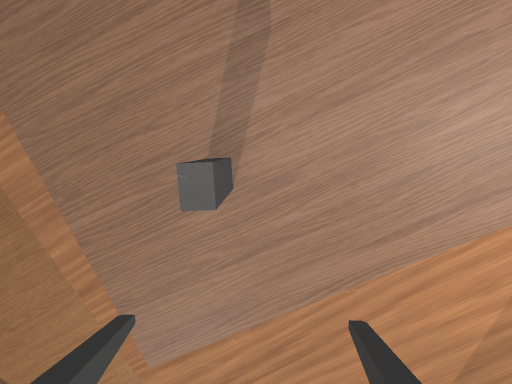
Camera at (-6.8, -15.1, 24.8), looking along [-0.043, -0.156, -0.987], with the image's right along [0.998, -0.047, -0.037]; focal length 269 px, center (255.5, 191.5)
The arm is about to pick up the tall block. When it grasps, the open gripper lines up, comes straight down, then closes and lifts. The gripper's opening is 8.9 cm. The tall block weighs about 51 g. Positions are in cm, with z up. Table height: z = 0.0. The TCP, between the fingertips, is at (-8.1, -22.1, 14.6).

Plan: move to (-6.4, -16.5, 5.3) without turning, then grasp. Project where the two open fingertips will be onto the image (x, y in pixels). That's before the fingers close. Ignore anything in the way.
(211, 168) and (335, 168)

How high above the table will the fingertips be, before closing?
5.3 cm

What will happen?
A finger hits the tall block on the way in.

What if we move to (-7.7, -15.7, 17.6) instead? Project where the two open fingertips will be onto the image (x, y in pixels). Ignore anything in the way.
(71, 171) and (399, 173)

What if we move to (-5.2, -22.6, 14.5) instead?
(206, 326) and (421, 332)
